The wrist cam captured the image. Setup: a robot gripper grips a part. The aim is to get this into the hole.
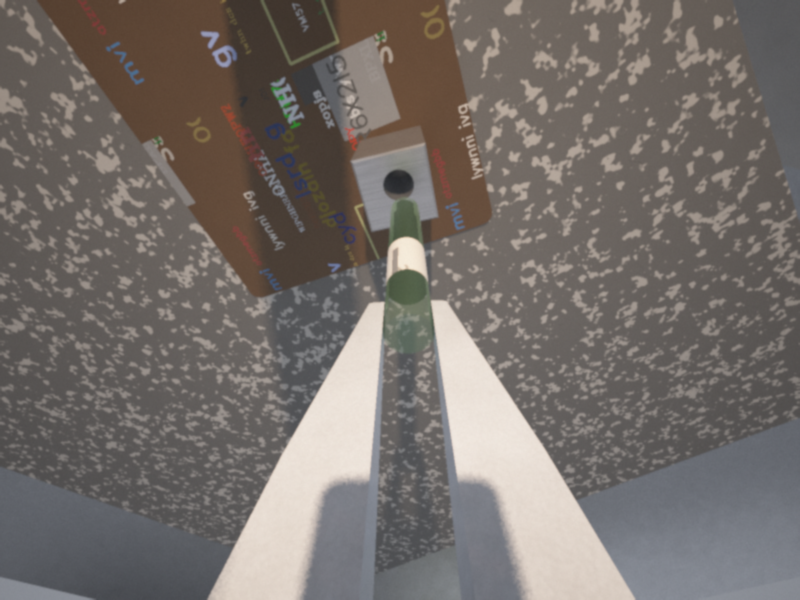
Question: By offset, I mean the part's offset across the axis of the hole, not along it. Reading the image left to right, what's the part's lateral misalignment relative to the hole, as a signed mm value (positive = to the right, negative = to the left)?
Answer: +4 mm
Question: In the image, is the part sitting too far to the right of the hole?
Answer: Yes
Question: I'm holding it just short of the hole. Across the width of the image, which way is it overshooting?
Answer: To the right.
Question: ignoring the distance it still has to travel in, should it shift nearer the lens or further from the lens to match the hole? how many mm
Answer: nearer the lens, 6 mm
